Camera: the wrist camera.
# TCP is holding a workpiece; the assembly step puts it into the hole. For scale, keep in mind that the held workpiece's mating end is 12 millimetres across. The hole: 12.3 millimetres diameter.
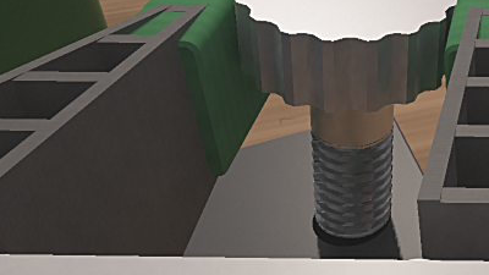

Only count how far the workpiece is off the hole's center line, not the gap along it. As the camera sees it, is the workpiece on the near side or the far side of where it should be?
the near side

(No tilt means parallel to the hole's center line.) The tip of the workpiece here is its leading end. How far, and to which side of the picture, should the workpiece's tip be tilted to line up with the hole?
7° to the right

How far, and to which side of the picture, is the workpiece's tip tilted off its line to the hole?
7° to the left
